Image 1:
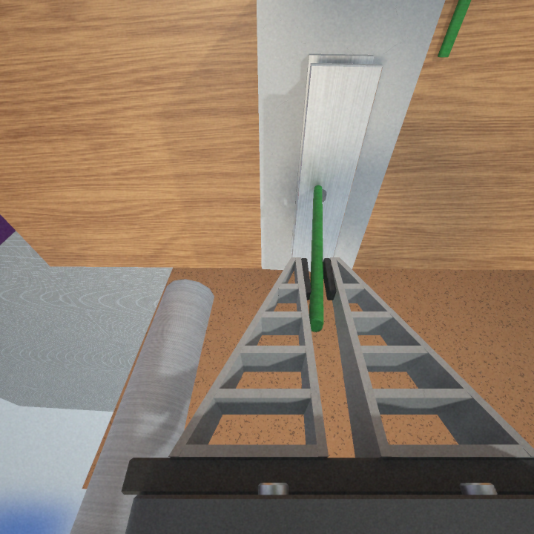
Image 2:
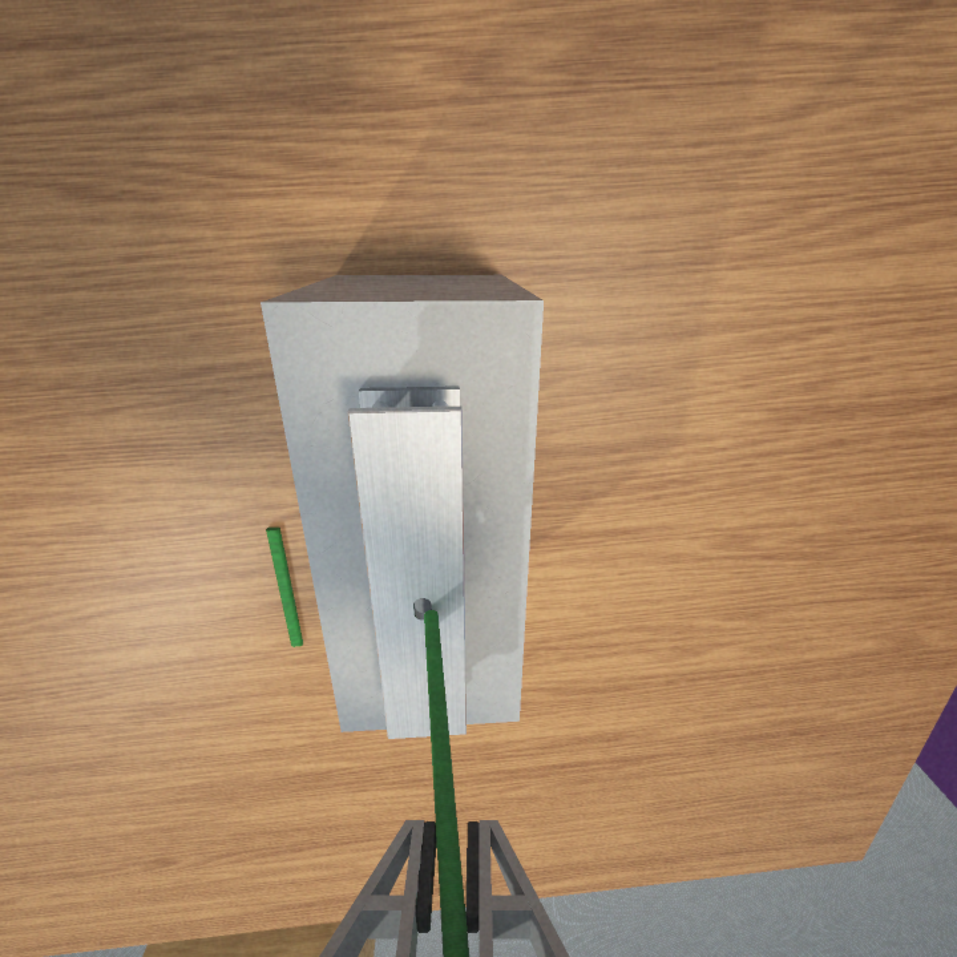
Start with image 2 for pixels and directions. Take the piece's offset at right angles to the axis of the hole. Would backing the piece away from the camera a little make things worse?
Yes

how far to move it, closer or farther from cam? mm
closer, 3.0 mm

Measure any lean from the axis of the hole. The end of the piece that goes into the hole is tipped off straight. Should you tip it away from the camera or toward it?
away

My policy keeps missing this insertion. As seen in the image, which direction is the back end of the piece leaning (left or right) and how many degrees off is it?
Right, 4 degrees

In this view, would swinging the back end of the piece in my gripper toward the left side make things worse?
No

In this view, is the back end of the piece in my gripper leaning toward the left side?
No

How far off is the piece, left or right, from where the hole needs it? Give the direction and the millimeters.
2.6 mm right

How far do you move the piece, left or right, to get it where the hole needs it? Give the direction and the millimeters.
2.6 mm left
